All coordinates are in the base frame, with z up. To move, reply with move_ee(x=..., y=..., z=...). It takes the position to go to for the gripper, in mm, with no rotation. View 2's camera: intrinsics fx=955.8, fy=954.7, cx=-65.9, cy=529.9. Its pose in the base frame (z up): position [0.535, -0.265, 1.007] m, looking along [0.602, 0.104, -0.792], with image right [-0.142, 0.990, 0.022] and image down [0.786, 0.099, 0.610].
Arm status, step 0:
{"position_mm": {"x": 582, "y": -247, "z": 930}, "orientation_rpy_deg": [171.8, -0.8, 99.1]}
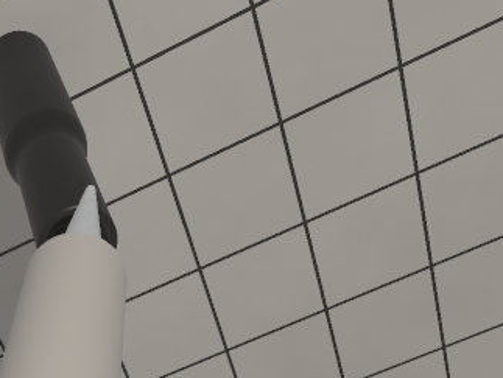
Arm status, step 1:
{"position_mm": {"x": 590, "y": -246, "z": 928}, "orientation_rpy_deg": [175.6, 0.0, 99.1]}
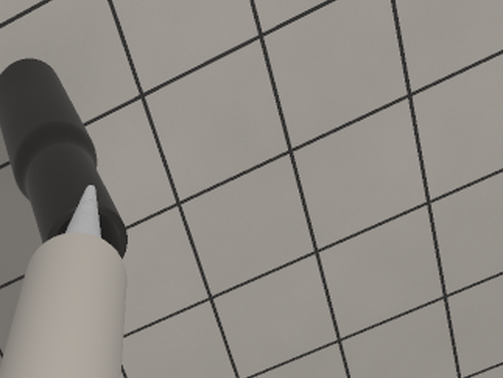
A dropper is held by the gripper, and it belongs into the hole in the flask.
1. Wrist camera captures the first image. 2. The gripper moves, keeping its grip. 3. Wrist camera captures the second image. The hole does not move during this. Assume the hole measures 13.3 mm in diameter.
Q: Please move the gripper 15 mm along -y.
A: move_ee(x=590, y=-261, z=928)
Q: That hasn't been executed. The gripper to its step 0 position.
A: move_ee(x=582, y=-247, z=930)
